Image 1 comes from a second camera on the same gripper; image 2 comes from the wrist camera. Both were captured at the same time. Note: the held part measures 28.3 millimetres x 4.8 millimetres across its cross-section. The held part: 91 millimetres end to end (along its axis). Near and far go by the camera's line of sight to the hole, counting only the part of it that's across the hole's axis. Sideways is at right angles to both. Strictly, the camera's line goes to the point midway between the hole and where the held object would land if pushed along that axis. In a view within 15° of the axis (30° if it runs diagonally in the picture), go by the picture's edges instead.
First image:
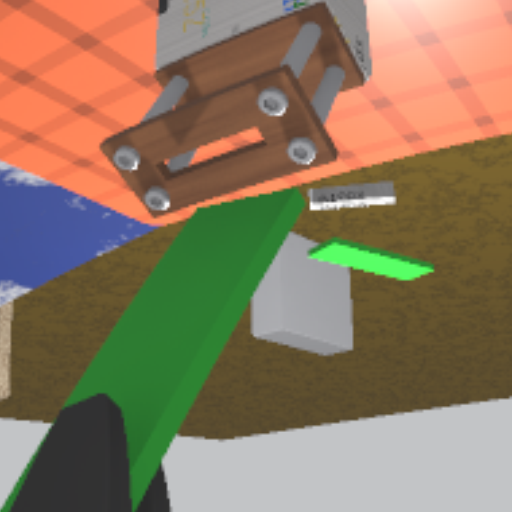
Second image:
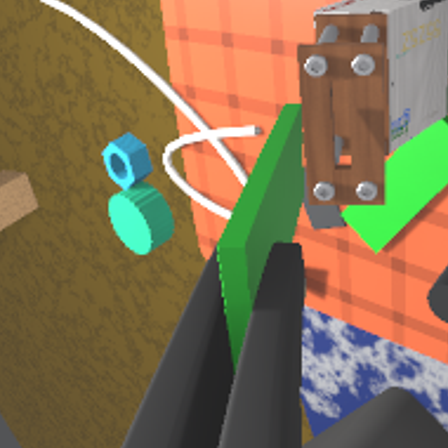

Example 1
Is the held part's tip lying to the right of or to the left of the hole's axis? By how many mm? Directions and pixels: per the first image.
Right, 13.7 mm

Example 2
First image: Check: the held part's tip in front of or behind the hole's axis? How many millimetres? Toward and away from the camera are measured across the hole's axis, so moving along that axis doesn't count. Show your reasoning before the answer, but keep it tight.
The first image: leading end at (249,205), hole at (208,154)
The second image: leading end at (295,149), hole at (340,126)
Let g be the gap along the axis, d the offset away from the first image's camera, and s the offset to the right in the first image
s ≈ 13.7 mm
In the first image it looks 5.8 mm out along the axis: 0.63 g + 0.77 d - 0.05 s = 5.8
In the second image it looks 9.7 mm out along the axis: 0.4 g - 0.56 d + 0.73 s = 9.7
Solving: g = 5.1 mm, d = 4.2 mm
Final answer: Behind, 4.2 mm

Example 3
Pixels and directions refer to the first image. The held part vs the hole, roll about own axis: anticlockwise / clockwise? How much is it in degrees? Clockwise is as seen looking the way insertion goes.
Clockwise, 2°

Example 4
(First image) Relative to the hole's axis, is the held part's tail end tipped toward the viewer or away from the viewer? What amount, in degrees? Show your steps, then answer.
Leading end at (249,205)
50 mm back along its center line: (149,362)
If it were straight, that would be at (178,367)
The difference has a component of 9.2 px away from the viewer
At about 3.03 px/mm, that's 9.2 / 3.03 = 3.0 mm
Its tail end leans asin(3.0 / 50) = 3° that way, so its leading end points toward the viewer
Final answer: Away, 3°
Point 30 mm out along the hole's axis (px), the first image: (163,237)
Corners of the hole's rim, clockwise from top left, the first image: (154,164), (256,127), (267,145), (166,180)
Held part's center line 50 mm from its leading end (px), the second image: (270,220)
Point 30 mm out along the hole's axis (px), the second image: (329,172)
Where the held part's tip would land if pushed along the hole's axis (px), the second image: (297,142)
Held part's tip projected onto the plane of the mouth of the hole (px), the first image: (255,192)

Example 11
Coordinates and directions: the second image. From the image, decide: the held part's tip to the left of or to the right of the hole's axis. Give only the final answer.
Left

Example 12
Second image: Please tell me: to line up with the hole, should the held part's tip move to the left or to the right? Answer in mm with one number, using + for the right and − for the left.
11.0
